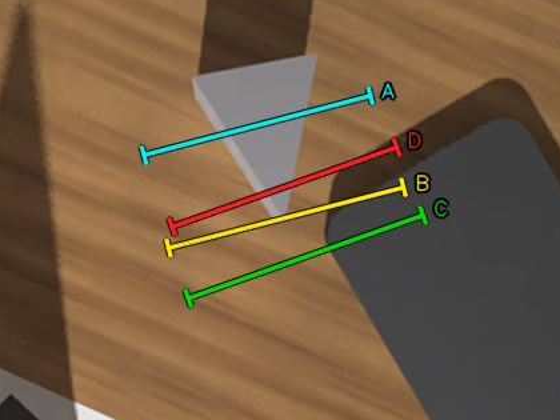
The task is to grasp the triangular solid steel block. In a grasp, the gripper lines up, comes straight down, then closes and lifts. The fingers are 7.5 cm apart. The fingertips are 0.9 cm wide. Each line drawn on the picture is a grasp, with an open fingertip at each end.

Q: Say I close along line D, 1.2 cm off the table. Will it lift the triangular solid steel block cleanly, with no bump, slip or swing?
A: Yes.
